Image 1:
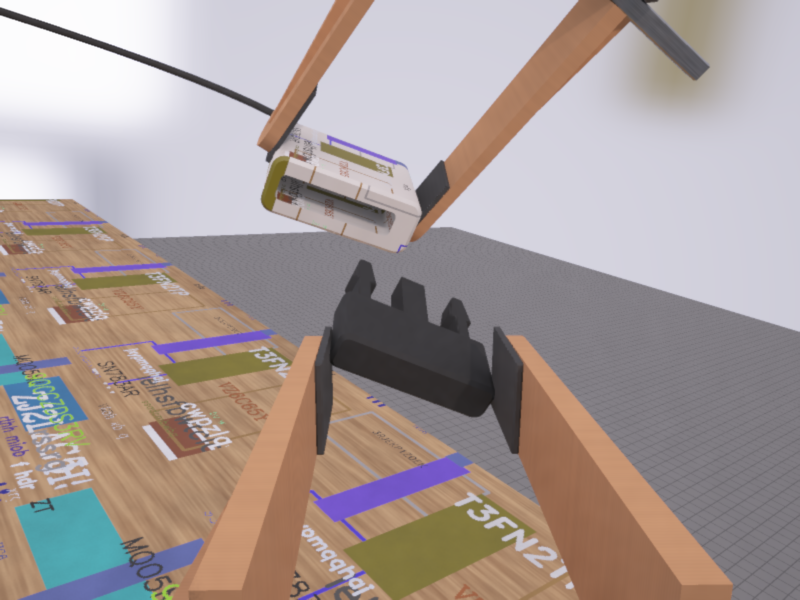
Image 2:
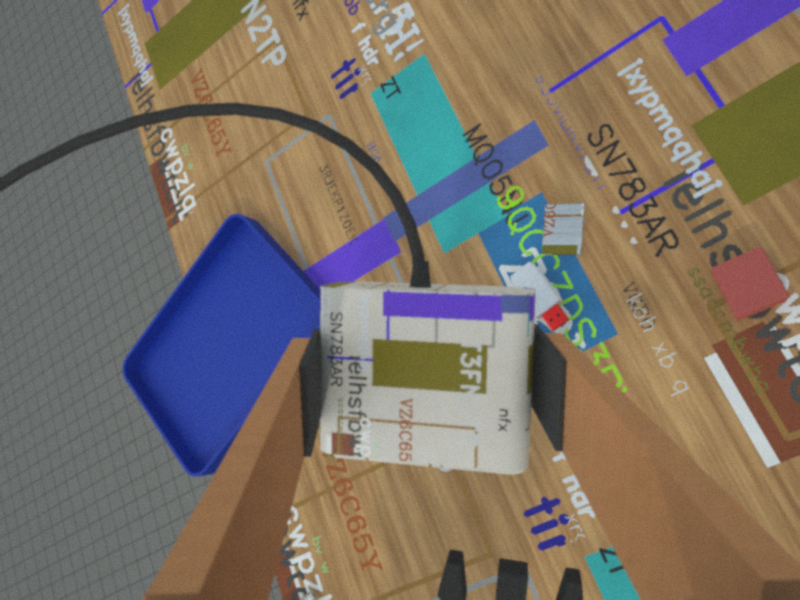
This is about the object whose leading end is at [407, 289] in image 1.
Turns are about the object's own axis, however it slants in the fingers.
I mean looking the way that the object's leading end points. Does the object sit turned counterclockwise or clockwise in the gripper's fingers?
clockwise
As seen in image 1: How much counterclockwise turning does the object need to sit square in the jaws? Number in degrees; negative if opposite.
24.9
